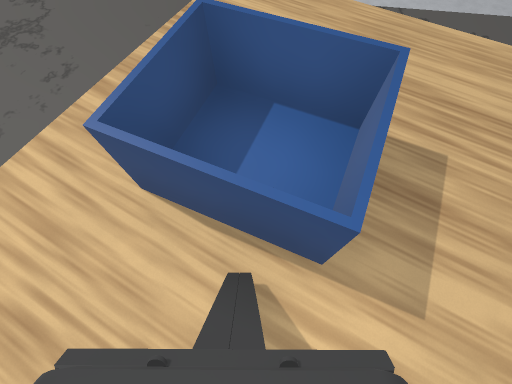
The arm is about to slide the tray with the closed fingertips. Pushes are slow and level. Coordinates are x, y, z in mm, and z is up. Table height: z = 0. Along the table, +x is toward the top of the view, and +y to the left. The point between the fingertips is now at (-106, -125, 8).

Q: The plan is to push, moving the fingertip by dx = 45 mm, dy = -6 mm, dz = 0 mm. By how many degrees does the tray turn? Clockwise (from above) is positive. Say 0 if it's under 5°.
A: 0

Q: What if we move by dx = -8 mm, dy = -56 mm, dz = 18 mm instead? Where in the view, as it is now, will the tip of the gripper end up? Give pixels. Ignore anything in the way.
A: (377, 288)

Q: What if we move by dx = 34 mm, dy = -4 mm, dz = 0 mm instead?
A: (248, 208)

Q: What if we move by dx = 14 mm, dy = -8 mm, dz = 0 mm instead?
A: (257, 245)
